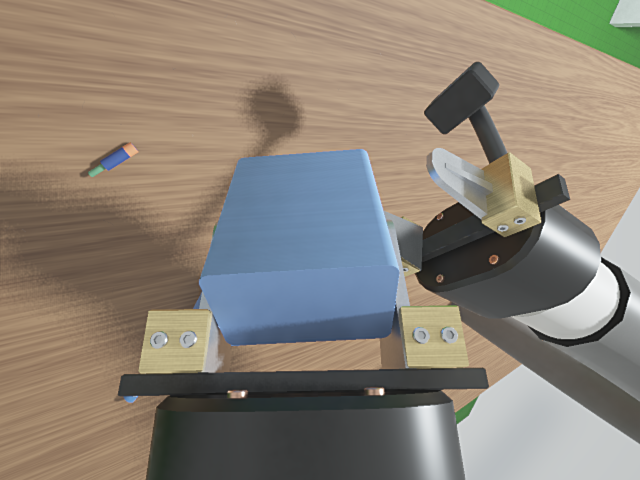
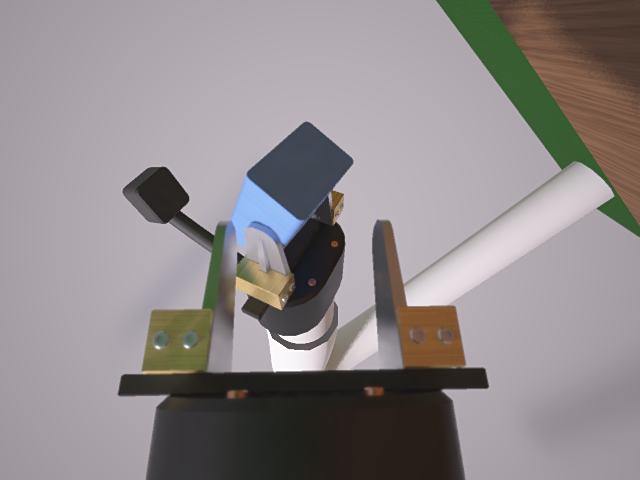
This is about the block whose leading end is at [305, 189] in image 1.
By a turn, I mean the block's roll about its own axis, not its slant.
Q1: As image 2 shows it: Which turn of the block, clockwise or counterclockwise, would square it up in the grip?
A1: counterclockwise
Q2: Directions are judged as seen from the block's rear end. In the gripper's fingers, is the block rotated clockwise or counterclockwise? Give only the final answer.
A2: counterclockwise
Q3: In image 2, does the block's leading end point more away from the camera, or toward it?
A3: toward
